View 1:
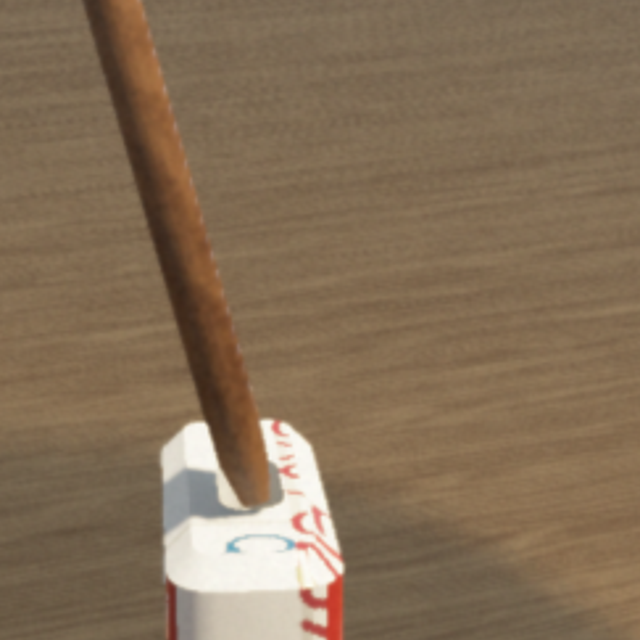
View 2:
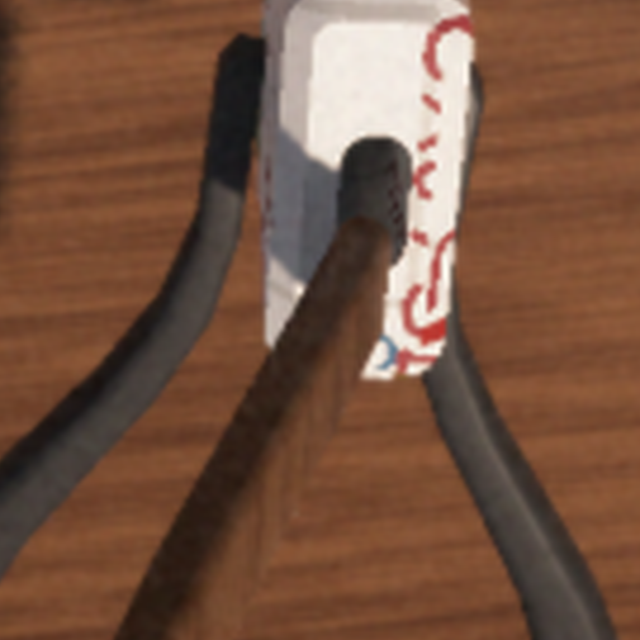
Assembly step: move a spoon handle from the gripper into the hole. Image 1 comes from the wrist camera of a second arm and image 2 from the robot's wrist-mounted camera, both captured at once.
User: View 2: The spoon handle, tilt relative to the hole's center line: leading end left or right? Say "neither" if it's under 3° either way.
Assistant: Right
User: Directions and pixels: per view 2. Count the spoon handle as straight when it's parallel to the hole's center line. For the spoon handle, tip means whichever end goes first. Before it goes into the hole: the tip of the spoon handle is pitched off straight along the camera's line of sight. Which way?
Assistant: Away from the lens
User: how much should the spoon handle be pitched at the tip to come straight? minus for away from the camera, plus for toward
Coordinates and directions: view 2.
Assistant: +7.8°
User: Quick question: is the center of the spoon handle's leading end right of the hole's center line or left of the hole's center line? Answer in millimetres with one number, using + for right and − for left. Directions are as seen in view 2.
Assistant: -0.6
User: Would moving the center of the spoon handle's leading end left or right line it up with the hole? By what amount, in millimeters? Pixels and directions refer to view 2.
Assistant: 0.6 mm right
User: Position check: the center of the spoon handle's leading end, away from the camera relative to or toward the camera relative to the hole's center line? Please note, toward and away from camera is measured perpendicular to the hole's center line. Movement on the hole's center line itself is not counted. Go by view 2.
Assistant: Away
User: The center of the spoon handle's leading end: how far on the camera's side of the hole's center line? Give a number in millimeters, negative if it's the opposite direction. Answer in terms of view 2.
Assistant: -4.2
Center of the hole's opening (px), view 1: (249, 482)
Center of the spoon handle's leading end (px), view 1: (254, 493)
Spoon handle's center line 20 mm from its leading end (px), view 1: (185, 254)
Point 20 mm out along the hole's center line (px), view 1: (247, 245)
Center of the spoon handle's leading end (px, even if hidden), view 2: (371, 261)
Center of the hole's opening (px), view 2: (373, 205)
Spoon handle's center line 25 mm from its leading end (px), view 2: (296, 404)
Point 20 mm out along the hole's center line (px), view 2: (389, 345)
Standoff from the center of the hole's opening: 0.8 mm
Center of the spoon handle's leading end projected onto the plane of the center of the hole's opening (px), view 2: (370, 256)
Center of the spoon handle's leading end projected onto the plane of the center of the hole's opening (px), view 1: (254, 502)
